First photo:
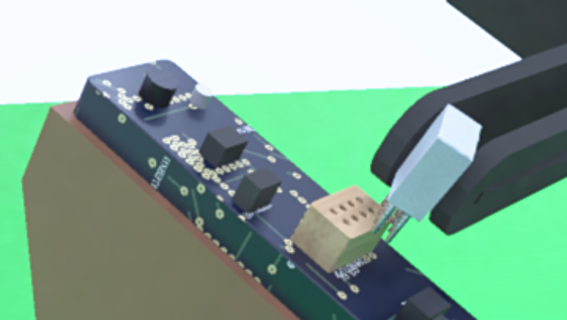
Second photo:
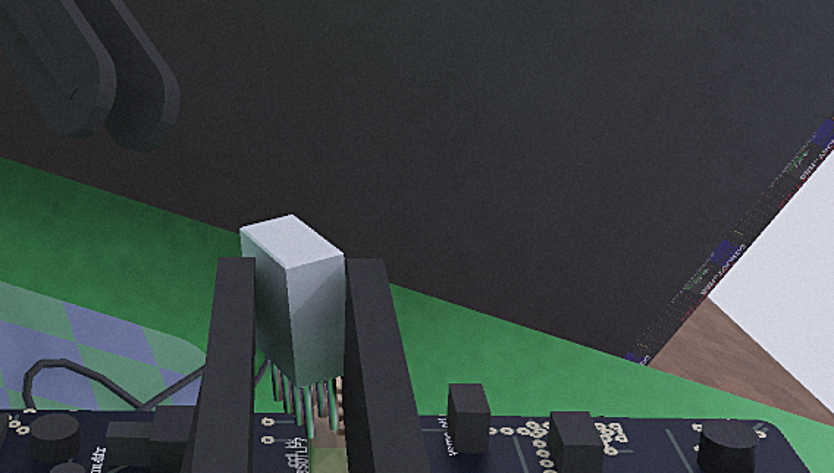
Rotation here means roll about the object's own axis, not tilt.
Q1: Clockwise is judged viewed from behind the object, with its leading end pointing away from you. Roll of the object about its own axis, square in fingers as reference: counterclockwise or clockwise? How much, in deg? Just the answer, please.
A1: counterclockwise, 24°
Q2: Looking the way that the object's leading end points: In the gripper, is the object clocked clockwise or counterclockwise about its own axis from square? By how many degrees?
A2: counterclockwise, 24°
